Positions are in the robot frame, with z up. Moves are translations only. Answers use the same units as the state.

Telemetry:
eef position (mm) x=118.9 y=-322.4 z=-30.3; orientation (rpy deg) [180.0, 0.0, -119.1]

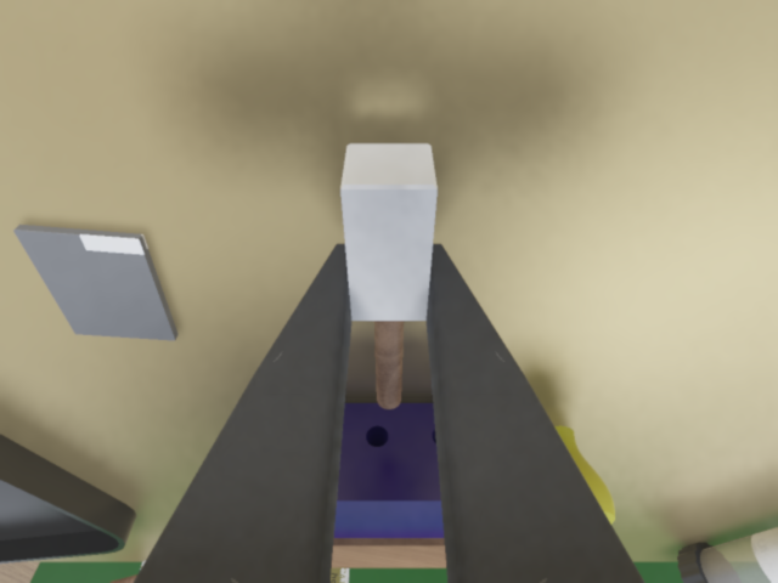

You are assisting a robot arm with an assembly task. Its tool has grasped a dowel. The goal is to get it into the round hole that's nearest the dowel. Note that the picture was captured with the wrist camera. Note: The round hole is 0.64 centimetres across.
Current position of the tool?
x=118.9 y=-322.4 z=-30.3
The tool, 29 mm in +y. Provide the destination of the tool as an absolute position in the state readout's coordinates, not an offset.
x=118.9 y=-293.4 z=-30.3
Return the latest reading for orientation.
[180.0, 0.0, -119.1]
